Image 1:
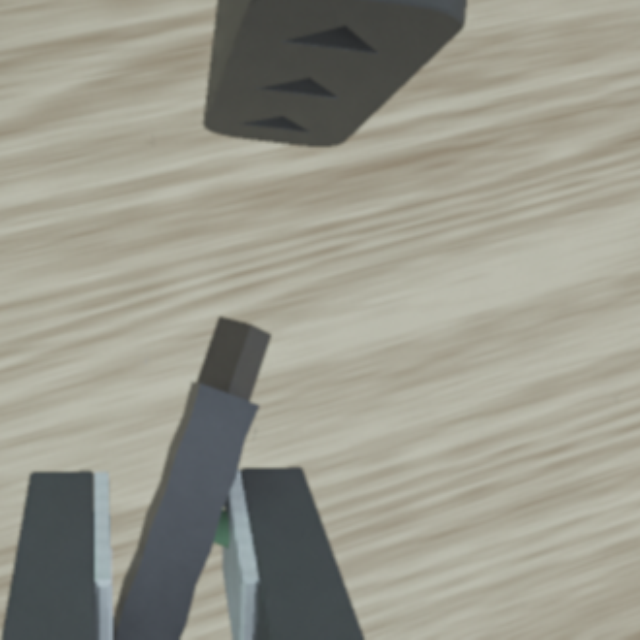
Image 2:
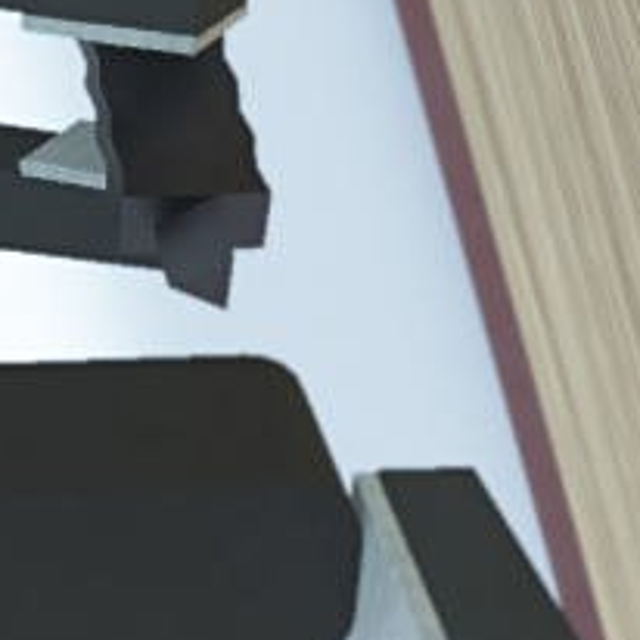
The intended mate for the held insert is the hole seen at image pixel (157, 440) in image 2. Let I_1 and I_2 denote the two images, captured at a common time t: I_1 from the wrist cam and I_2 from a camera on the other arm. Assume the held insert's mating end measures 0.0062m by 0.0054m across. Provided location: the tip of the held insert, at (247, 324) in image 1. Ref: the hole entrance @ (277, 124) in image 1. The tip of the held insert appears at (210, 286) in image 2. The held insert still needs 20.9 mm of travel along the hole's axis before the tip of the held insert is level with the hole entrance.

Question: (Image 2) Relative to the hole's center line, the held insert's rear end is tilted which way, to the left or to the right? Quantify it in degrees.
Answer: Right, 4°

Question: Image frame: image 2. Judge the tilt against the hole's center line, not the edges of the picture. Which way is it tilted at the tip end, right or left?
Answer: left

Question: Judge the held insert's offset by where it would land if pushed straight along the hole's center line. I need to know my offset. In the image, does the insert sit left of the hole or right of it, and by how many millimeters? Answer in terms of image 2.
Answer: Right of it, 7.7 mm

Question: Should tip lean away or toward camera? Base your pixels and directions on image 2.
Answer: toward

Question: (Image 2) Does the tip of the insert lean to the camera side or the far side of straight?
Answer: It leans to the far side, by 12°.

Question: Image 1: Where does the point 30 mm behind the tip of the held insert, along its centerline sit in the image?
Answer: (156, 593)

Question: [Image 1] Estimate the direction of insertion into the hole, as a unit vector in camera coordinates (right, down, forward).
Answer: [0.12, -0.98, 0.16]

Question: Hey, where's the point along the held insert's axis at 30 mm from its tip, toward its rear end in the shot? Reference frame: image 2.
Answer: (155, 64)

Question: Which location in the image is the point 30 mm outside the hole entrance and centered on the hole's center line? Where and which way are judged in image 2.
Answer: (96, 234)

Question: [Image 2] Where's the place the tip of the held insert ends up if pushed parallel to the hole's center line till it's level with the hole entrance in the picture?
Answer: (266, 436)

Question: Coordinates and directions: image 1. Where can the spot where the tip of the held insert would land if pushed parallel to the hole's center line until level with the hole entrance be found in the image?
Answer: (267, 137)
